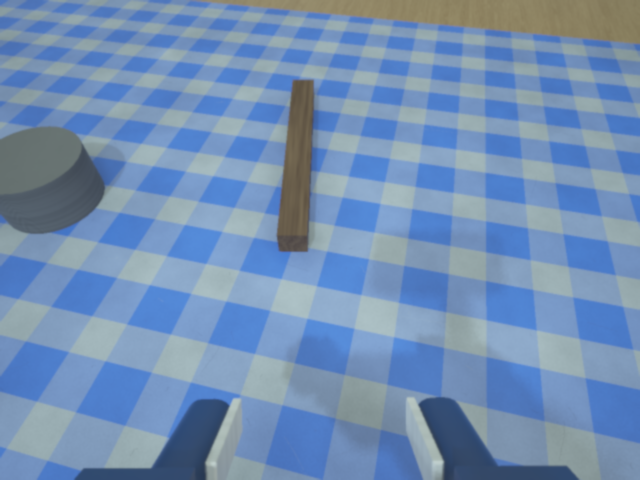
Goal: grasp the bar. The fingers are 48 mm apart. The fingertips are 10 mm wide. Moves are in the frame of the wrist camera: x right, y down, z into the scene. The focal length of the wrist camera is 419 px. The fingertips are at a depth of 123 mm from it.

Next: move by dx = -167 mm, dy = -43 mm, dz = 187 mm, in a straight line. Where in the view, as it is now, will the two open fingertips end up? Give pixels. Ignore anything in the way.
(63, 251) and (128, 250)

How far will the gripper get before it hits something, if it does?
About 193 mm

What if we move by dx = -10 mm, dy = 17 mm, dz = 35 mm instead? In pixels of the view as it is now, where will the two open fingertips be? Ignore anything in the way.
(233, 420) and (360, 420)

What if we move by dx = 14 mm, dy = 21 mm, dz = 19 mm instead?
(294, 452) and (435, 452)

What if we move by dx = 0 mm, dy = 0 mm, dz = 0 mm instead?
(242, 415) and (405, 414)

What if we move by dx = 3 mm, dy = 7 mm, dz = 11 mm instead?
(257, 423) and (407, 422)

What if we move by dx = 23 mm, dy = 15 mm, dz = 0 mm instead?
(318, 466) and (482, 465)

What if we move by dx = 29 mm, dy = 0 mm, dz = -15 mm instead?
(345, 439) and (532, 438)
